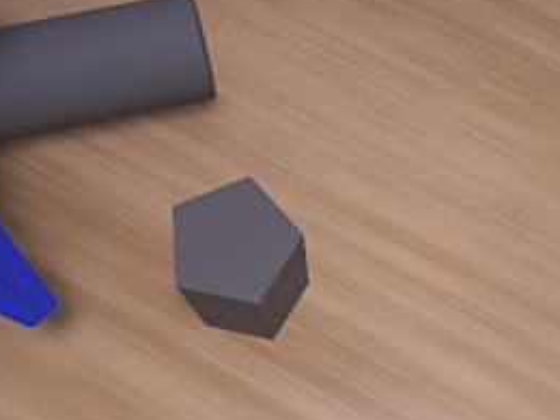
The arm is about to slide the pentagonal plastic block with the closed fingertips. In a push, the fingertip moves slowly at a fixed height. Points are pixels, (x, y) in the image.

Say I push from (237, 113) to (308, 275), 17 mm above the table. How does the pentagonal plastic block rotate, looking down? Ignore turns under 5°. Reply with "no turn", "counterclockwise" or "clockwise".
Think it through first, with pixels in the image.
In the image, it goes mostly down.
The center of mass is at (242, 267). Projected to the push's height, it's at (244, 271).
The push's line passes right of the center of mass.
Pushing down, right of the center of mass, turns it clockwise.
Answer: clockwise
